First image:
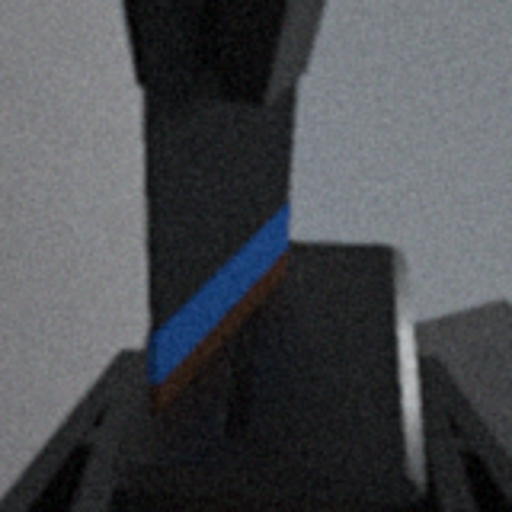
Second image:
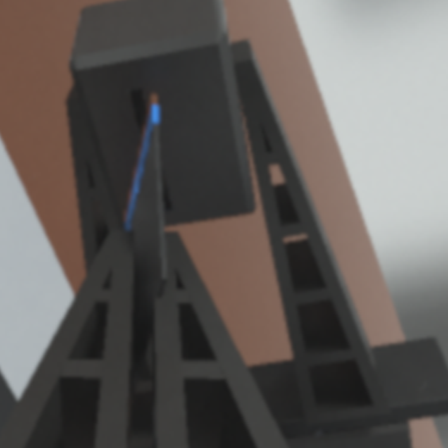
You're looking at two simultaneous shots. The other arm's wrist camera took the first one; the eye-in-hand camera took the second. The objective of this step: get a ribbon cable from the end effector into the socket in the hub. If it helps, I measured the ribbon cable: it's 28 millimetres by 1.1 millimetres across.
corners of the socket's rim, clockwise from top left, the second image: [129, 91], [140, 89], [171, 209], [161, 211]

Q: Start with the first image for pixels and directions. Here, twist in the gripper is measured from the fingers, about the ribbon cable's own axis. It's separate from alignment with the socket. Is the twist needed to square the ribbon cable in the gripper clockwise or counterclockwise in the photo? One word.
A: counterclockwise

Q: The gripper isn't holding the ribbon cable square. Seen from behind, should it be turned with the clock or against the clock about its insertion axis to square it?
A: It should be turned against the clock.
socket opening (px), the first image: [244, 343]

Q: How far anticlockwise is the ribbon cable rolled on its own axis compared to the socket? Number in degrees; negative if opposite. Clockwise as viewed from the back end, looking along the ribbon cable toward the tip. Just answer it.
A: -24

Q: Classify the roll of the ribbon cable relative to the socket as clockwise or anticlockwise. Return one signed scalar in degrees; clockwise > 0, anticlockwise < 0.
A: 24

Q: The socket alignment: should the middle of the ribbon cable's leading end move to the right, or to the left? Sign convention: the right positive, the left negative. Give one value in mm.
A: 2.2

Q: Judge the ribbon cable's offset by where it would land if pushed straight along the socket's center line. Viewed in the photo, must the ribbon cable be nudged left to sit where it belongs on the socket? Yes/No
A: No
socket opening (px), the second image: [151, 154]
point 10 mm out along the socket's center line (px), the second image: [150, 184]
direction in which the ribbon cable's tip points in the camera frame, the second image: [-0.03, -0.61, 0.79]
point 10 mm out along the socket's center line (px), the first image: [243, 265]
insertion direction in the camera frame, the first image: [-0.01, 0.78, 0.63]
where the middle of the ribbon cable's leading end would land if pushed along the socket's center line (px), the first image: [223, 341]
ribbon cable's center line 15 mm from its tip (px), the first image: [227, 216]
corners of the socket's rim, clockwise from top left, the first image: [244, 267], [263, 267], [244, 437], [221, 436]
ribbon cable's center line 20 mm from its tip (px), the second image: [141, 219]
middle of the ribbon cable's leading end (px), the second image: [140, 156]
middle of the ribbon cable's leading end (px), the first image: [223, 337]

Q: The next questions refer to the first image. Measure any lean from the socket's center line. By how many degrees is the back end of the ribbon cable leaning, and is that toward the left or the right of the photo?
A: 3°, toward the right.

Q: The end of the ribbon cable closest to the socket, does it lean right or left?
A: It leans left.
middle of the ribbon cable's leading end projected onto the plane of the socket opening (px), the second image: [140, 155]

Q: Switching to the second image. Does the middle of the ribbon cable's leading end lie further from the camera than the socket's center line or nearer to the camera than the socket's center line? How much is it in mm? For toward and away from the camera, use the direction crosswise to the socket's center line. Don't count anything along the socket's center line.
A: further, 0.4 mm

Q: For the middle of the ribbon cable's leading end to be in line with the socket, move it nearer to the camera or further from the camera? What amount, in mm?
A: nearer, 0.4 mm
